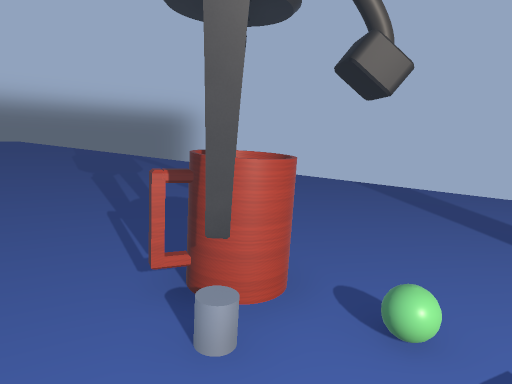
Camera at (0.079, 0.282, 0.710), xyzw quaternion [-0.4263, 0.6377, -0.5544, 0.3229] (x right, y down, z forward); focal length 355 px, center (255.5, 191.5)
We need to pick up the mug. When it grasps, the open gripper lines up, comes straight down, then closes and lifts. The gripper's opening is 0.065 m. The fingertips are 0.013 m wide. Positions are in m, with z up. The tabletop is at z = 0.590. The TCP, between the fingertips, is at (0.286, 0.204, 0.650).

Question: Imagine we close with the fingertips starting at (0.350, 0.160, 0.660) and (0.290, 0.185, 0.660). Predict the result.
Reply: A finger hits the mug on the way in.
